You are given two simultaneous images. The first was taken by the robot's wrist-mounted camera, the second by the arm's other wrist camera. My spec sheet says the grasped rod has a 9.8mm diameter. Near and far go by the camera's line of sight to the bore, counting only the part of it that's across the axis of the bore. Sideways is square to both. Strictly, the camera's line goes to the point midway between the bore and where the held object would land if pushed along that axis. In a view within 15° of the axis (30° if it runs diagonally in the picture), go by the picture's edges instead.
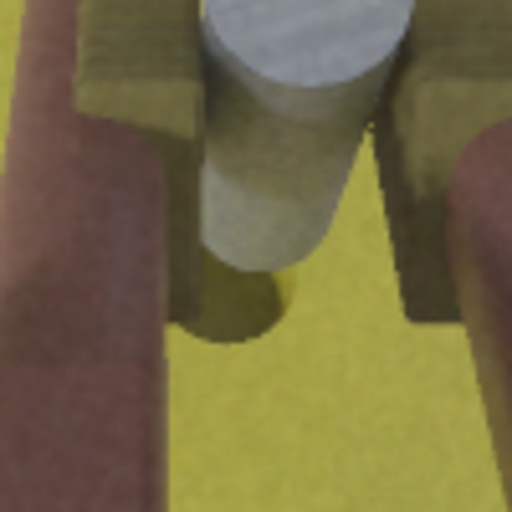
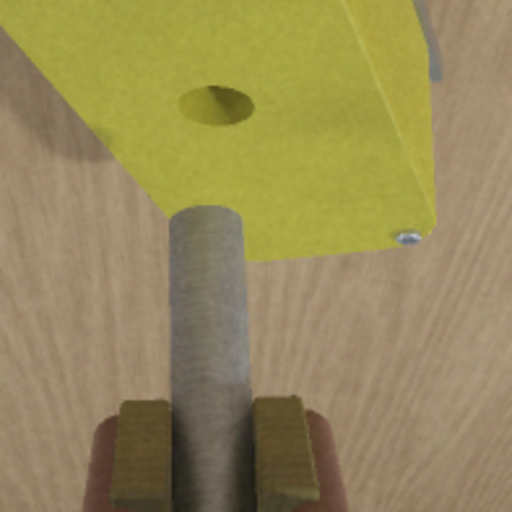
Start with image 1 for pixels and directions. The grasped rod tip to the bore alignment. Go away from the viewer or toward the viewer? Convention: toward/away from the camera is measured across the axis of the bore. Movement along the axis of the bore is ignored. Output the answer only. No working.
toward

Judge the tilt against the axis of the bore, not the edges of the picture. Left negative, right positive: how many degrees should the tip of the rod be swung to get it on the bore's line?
-2°

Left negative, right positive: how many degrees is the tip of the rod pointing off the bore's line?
2°

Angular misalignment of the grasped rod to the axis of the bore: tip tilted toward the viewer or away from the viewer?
away

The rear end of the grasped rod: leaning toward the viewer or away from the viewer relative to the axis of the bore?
toward

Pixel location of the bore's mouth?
(225,273)

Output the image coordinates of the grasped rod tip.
(261,200)

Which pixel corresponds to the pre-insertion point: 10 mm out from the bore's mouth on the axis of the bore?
(240,239)

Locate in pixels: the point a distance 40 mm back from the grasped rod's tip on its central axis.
(297,36)

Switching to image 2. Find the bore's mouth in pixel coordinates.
(215,106)

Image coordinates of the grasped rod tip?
(205,223)

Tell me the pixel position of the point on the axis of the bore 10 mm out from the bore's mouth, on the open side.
(212,170)

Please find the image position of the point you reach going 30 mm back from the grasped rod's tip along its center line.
(212,444)

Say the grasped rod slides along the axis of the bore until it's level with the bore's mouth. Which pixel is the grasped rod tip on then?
(211,109)

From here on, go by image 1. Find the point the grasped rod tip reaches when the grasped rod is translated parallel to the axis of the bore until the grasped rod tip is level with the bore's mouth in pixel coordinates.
(233,265)

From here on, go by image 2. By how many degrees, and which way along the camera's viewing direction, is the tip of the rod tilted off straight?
4° away from the camera

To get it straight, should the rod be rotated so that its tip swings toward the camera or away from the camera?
Toward the camera
